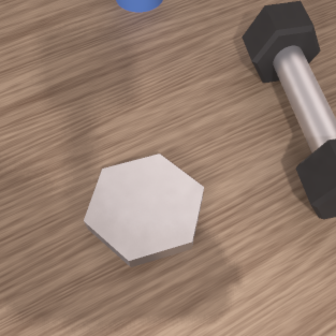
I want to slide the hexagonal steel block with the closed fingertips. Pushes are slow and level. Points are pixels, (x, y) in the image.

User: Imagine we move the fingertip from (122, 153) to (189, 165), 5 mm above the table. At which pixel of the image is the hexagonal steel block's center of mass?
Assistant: (145, 207)

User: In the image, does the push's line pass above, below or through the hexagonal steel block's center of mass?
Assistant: Above it

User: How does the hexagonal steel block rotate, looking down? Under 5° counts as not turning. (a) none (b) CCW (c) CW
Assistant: c
